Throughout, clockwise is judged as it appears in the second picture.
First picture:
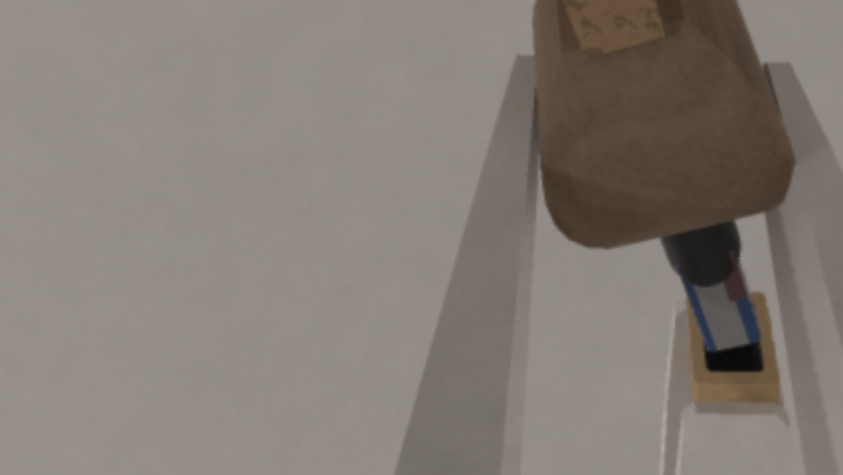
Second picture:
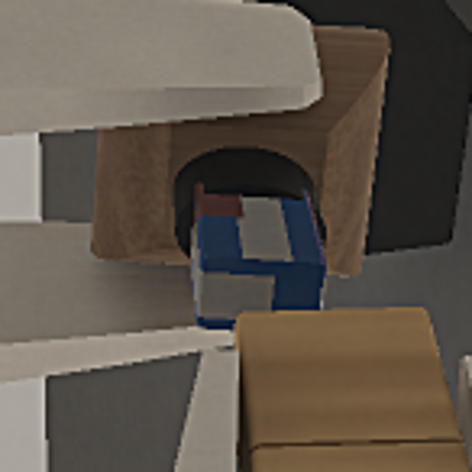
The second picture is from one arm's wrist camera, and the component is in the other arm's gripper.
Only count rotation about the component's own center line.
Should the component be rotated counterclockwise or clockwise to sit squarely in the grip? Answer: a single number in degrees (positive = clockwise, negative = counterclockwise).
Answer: -5
